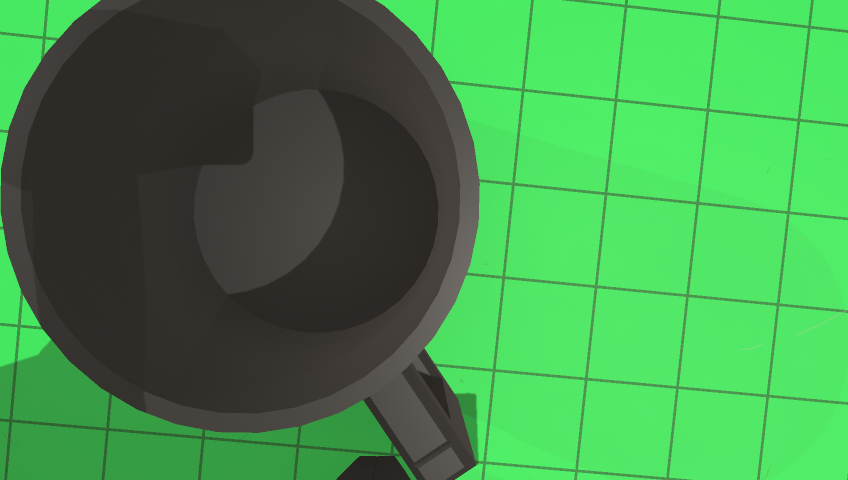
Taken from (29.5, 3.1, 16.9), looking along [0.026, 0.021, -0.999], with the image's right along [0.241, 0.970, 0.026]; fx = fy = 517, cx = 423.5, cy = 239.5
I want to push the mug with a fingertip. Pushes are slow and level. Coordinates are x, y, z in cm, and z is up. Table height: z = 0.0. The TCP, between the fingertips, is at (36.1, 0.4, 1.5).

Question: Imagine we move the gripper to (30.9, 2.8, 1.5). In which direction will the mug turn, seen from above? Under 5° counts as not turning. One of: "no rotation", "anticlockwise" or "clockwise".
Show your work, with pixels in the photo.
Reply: The push goes from (377, 466) to (414, 279).
In the photo, it goes mostly up.
The center of mass is at (310, 226). Projected to the push's height, it's at (321, 226).
The push's line passes right of the center of mass.
Pushing up, right of the center of mass, turns it counterclockwise.
Answer: anticlockwise
